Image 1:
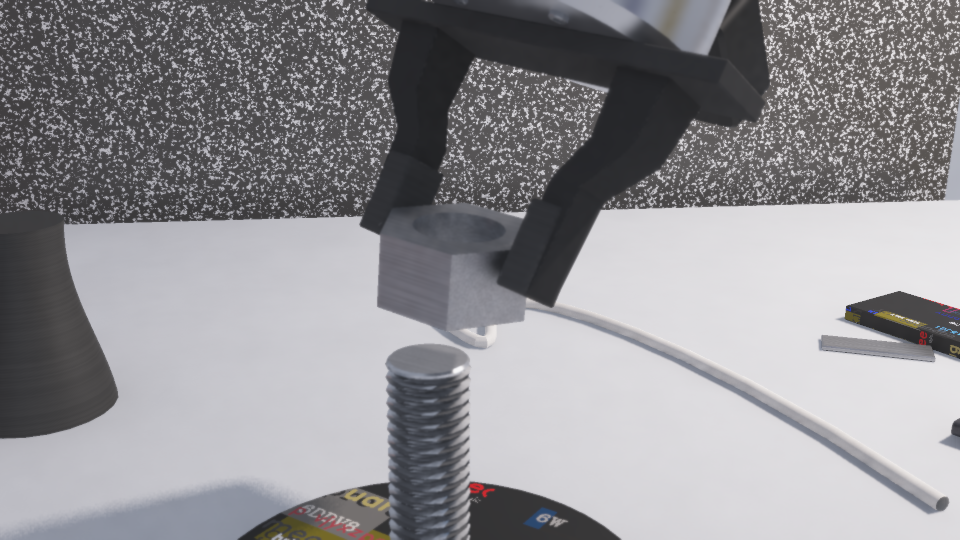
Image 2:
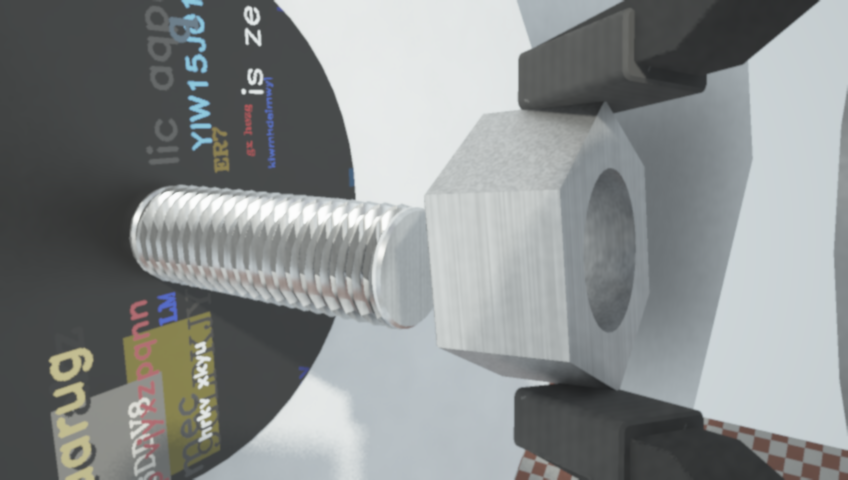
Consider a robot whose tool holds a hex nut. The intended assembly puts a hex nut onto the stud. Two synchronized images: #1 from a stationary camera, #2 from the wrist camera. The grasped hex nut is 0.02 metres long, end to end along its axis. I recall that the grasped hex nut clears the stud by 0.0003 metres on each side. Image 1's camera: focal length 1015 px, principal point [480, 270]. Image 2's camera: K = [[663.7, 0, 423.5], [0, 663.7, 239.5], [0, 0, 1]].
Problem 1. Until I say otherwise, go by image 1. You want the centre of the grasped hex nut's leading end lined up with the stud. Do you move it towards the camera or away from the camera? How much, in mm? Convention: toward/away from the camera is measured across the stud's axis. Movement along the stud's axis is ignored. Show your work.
Image 1: leading end at [453, 298], stud at [428, 358]
Image 2: leading end at [491, 248], stud at [415, 268]
Let g be the gap along the axis, d the offset away from image 1's camera, and s the offset to the right in image 1
s ≈ 7.0 mm
In image 1 it looks 15.9 mm out along the axis: 0.93 g + 0.38 d - 0.01 s = 15.9
In image 2 it looks -5.1 mm across the axis (down is positive): 0.79 d - 0.62 s = -5.1
Solving: g = 17.6 mm, d = -1.0 mm
Final answer: Away, 1.0 mm
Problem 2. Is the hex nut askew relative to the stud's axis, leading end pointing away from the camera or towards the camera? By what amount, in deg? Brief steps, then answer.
Leading end at [453, 298]
20 mm back along its center line: [459, 228]
If it were straight, that would be at [453, 226]
The difference has a component of 1.2 px towards the camera
At about 0.98 px/mm, that's 1.2 / 0.98 = 1.2 mm
Its back end leans asin(1.2 / 20) = 3° that way, so its leading end points away from the camera
Final answer: Away, 3°
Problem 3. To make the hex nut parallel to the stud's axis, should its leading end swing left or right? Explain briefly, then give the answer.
Leading end at [453, 298]
20 mm back along its center line: [459, 228]
If it were straight, that would be at [453, 226]
The difference has a component of 5.3 px right
At about 3.8 px/mm, that's 5.3 / 3.8 = 1.4 mm
Its back end leans asin(1.4 / 20) = 4° that way, so its leading end points left
Final answer: Right
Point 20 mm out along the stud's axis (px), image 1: [427, 289]
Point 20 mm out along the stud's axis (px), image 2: [512, 282]
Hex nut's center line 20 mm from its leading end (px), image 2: [609, 250]
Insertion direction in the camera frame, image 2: [-0.83, -0.10, 0.55]
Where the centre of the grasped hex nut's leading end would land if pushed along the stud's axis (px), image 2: [405, 238]
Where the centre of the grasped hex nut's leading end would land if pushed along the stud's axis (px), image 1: [453, 359]
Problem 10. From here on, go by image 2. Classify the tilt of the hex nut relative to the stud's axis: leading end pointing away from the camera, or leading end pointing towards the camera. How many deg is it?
Away, 1°
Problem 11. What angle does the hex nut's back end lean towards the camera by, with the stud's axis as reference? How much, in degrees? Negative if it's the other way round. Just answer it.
1
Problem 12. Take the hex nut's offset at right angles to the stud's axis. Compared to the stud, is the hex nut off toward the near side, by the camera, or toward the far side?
Toward the near side, 4.8 mm.
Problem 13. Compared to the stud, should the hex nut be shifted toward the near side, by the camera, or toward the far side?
Toward the far side, 4.8 mm.
